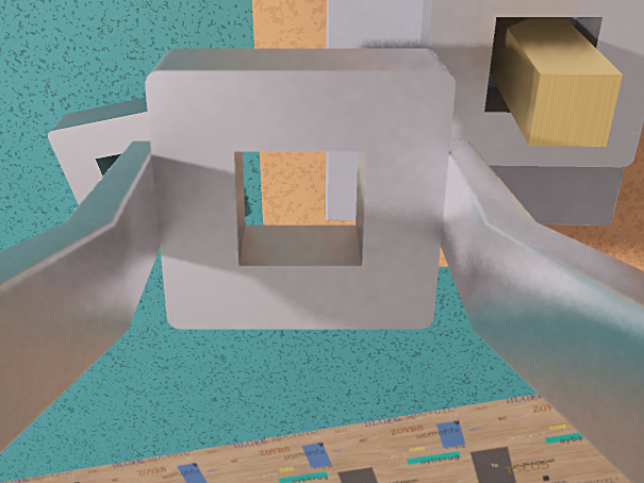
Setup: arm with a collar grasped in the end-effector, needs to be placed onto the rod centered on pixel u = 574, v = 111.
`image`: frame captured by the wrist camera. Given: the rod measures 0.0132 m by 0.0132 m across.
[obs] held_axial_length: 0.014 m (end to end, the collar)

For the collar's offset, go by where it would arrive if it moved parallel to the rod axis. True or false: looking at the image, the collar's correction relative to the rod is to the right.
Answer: True
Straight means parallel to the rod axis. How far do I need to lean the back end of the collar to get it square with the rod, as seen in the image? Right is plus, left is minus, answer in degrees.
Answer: -5°
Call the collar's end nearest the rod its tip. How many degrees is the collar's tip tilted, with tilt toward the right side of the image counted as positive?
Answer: -5°
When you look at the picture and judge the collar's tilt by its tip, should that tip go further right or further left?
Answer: The tip should go further right.
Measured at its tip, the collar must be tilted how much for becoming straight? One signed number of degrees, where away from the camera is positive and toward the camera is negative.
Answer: -4°
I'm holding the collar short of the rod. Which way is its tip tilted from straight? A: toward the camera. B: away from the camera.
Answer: B
